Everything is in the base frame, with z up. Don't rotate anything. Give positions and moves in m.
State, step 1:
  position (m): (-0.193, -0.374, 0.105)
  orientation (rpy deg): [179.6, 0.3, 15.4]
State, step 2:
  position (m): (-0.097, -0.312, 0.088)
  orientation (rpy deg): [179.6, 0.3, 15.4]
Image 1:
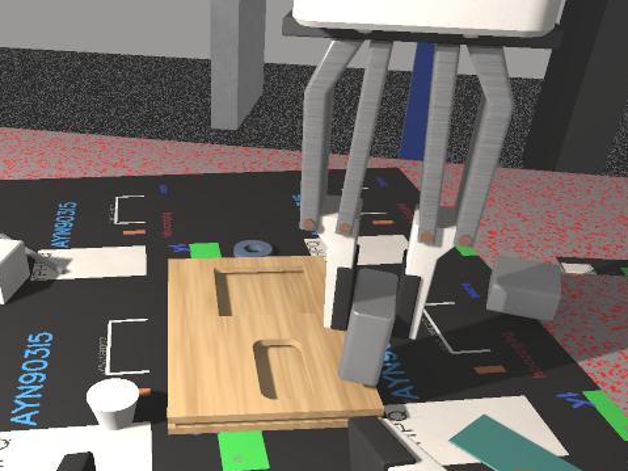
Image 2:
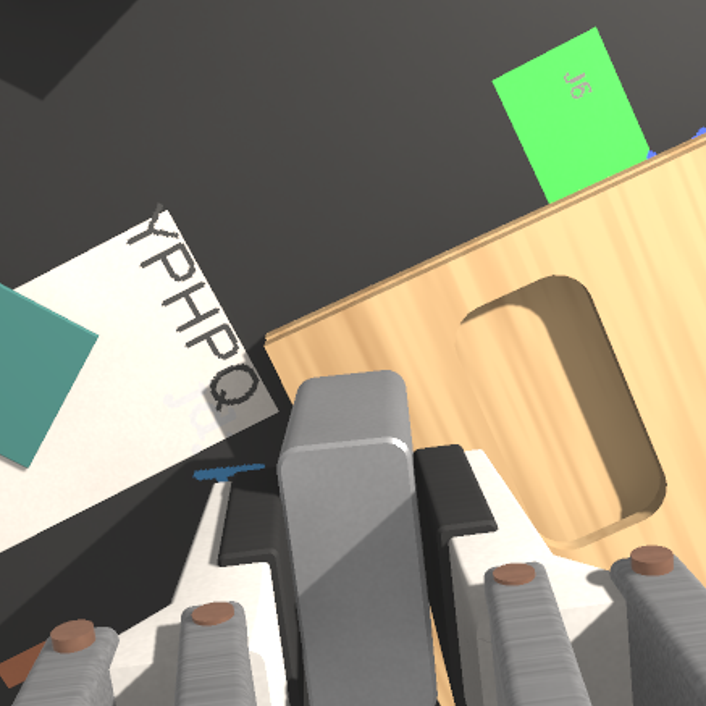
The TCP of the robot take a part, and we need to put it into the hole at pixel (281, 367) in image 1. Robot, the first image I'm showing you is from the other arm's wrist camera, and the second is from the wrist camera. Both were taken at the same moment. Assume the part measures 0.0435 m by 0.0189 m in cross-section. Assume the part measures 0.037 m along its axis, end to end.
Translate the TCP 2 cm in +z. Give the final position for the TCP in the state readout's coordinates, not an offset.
(-0.097, -0.312, 0.108)
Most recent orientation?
[179.6, 0.3, 15.4]
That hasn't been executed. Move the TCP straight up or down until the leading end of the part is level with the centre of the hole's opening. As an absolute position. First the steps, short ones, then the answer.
Now at (-0.097, -0.312, 0.088)
Move by (0.000, 0.000, -0.009)
x: -0.097 + 0.000 = -0.097
y: -0.312 + 0.000 = -0.312
z: 0.088 - 0.009 = 0.079
Answer: (-0.097, -0.312, 0.079)
